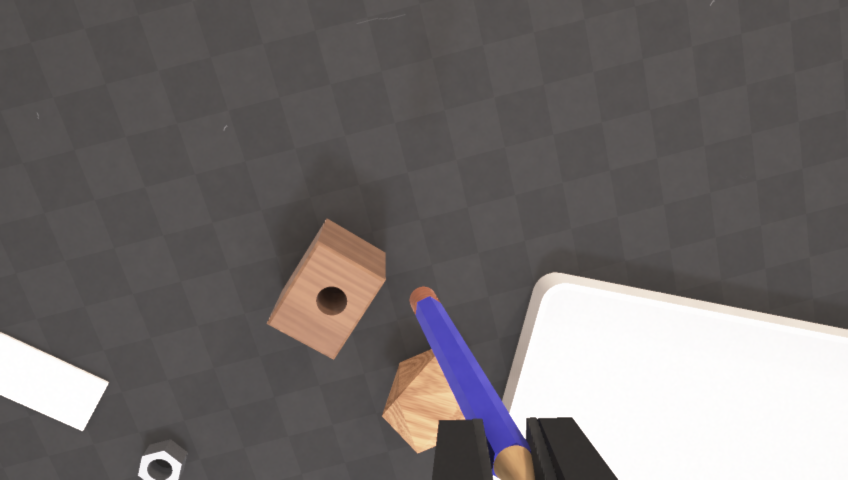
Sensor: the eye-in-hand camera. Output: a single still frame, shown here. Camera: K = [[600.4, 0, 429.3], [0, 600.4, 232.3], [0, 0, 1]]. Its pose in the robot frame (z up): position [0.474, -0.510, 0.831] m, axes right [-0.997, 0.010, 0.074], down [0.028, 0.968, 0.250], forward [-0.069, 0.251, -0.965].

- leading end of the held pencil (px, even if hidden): (422, 298)
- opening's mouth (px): (331, 301)
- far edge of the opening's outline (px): (331, 315)
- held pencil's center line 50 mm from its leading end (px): (462, 372)
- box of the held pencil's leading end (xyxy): [412, 288, 431, 307]
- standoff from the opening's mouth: 0.027 m
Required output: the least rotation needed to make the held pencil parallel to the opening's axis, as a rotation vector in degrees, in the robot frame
[-1, 7, 0]
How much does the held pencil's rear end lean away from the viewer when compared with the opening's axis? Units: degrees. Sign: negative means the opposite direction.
-1
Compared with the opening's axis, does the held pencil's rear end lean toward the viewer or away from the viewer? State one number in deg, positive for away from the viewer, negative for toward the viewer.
-1
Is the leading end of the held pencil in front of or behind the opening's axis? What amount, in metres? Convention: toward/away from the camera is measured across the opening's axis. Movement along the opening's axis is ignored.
in front, 0.012 m
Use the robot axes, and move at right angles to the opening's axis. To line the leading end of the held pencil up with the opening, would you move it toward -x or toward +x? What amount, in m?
+x, 0.030 m
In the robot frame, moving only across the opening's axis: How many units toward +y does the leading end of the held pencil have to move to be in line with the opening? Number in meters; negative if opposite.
0.010
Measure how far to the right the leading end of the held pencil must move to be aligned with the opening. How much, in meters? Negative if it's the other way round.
-0.029
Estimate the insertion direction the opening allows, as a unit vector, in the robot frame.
[0.00, 0.00, -1.00]
